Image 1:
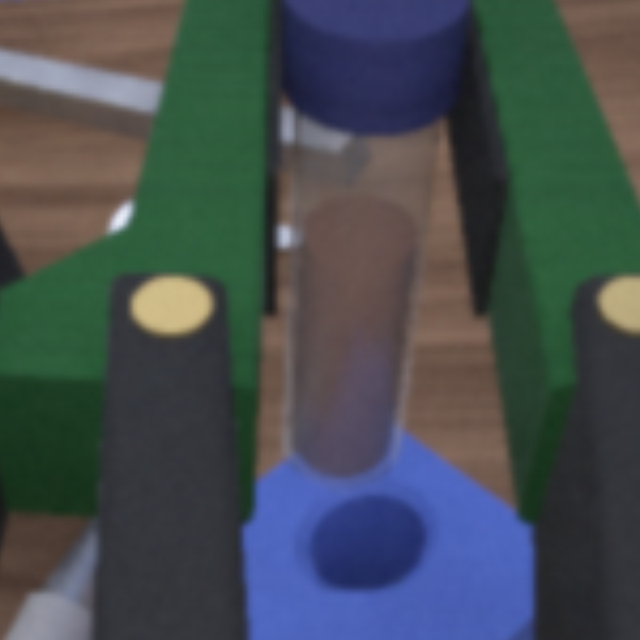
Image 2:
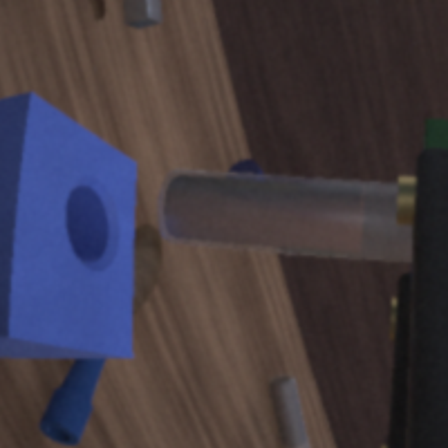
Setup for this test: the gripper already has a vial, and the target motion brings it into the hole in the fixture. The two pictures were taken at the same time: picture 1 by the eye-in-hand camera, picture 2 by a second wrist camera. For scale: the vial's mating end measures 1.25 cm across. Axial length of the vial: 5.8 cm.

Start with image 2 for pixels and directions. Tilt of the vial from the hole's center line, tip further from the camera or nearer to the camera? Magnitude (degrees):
8° nearer

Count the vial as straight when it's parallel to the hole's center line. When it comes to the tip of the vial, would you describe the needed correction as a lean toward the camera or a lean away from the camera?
Away

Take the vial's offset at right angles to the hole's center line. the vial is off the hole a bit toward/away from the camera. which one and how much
away, 2.0 mm

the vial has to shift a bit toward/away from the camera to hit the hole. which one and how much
toward, 2.0 mm

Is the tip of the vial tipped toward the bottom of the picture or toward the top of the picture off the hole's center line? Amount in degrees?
12° up

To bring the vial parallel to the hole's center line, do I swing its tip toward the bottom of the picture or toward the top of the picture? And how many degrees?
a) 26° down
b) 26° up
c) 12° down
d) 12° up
c

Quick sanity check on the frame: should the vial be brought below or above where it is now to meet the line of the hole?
Below

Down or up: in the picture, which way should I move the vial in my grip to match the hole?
down
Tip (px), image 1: [340, 447]
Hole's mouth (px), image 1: [365, 535]
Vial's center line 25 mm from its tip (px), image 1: [355, 287]
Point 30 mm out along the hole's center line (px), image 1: [313, 374]
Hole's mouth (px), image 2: [94, 223]
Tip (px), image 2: [169, 205]
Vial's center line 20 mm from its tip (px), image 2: [285, 215]
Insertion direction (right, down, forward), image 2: [-0.97, 0.16, 0.17]
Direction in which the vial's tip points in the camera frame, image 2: [-1.00, -0.05, 0.05]
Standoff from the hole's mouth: 14.4 mm
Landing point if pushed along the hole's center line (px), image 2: [99, 214]
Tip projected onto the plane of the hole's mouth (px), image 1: [363, 518]

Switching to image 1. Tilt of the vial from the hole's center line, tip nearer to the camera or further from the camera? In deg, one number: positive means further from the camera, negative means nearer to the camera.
3
